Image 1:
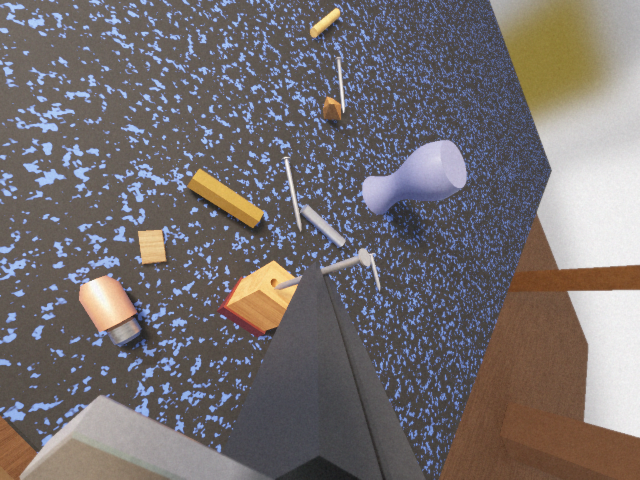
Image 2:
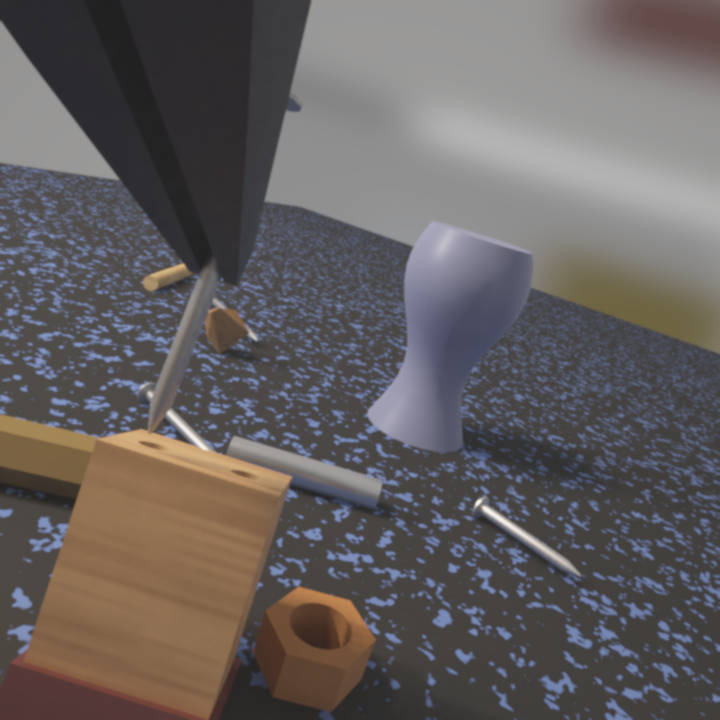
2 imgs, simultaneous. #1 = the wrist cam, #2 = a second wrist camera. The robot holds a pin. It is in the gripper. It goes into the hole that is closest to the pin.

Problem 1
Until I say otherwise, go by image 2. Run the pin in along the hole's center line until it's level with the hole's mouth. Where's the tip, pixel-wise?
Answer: [144, 448]

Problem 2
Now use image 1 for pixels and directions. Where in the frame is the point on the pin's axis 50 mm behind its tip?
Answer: [324, 271]

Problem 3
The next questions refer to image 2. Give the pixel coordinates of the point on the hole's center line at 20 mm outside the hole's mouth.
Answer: [180, 363]

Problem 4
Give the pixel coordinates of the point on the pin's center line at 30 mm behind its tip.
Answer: [198, 306]

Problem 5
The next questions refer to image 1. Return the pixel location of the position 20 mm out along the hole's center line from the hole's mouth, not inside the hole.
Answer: [291, 274]

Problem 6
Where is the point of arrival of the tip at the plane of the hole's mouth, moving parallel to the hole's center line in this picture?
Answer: [271, 290]

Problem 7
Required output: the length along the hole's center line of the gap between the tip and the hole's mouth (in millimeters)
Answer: 3.5 mm

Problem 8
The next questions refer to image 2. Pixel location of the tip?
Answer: [149, 433]

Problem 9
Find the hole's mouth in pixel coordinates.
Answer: [154, 445]

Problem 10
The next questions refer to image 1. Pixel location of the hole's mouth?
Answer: [274, 283]

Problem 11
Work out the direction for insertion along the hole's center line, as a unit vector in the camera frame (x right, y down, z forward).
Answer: [-0.69, 0.40, 0.60]

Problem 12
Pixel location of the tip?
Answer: [274, 288]

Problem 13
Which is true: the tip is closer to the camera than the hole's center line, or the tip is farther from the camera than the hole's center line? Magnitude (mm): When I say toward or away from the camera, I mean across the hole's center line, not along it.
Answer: Closer, 5.6 mm

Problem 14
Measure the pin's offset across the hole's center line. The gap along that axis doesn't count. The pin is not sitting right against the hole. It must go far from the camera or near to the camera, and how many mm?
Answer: Far from the camera, by 5.6 mm.

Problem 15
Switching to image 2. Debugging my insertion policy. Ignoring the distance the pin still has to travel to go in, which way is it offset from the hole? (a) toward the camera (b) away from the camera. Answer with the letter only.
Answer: a

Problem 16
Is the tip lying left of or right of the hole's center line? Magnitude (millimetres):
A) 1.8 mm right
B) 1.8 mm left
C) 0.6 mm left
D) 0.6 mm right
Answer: B

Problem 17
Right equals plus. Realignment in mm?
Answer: 1.8 mm

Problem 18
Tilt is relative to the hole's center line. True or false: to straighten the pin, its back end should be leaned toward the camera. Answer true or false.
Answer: false

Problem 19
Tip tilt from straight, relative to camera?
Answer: 3.1° away from the camera.
